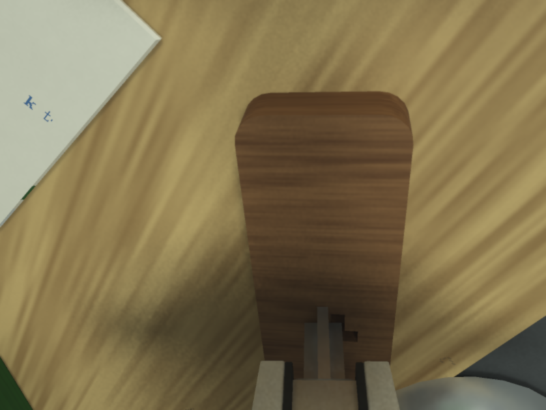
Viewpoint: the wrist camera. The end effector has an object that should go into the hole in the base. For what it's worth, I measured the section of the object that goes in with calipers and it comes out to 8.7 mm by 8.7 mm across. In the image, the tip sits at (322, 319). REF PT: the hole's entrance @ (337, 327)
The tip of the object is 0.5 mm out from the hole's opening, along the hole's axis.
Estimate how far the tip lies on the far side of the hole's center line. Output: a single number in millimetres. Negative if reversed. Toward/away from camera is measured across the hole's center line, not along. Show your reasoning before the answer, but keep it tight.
Tip at (322, 319), hole at (337, 327)
Gap along the axis ≈ 0.5 mm
Pushed straight in, it lands at (323, 317)
Its miss has a component of 8.8 px closer to the camera
Scale that way ≈ 2.81 px/mm
Offset = 8.8 / 2.81 = 3.1 mm
So: -3.1
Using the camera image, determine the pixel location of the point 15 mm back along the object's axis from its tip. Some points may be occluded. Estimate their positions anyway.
(324, 375)
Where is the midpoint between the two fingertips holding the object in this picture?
(324, 389)
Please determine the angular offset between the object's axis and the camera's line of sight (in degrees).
50
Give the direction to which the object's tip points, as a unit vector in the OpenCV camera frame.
[0.06, -0.60, 0.80]
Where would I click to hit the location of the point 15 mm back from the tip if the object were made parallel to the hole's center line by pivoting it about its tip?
(318, 375)
